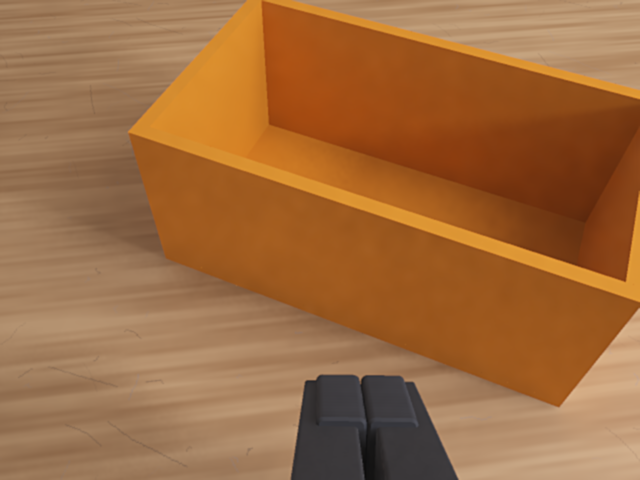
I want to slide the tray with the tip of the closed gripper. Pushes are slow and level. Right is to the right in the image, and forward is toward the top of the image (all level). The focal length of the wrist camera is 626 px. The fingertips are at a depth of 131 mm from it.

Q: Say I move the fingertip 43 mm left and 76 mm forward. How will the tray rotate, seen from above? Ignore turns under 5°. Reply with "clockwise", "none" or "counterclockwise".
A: clockwise

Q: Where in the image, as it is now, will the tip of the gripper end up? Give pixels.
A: (194, 161)

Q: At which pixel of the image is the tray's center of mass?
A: (394, 197)

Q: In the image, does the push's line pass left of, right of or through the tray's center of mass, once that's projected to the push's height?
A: Left of it

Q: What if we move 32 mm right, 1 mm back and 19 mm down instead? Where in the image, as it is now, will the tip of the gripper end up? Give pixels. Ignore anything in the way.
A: (489, 460)
